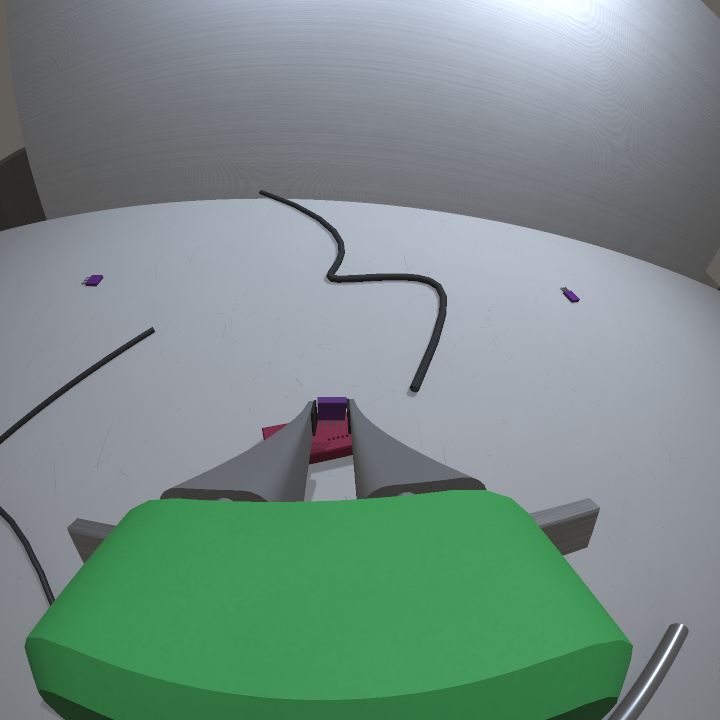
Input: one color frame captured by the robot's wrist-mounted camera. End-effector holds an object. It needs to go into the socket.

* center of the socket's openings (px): [338, 437]
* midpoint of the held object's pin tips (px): [330, 425]
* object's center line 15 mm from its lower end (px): [331, 409]
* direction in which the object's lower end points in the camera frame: [-0.10, 0.66, 0.75]
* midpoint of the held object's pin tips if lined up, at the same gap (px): [338, 429]
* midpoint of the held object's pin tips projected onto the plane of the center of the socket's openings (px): [330, 433]
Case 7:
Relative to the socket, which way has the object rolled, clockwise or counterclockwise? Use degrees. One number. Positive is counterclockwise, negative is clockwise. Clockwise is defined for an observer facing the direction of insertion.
-13
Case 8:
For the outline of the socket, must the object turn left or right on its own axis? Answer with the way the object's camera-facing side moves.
right
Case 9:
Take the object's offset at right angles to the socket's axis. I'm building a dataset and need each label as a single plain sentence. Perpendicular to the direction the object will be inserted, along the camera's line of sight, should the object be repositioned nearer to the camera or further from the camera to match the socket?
It should be repositioned nearer to the camera.
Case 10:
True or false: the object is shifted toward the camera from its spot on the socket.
False
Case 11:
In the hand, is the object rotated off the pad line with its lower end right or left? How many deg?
6° left
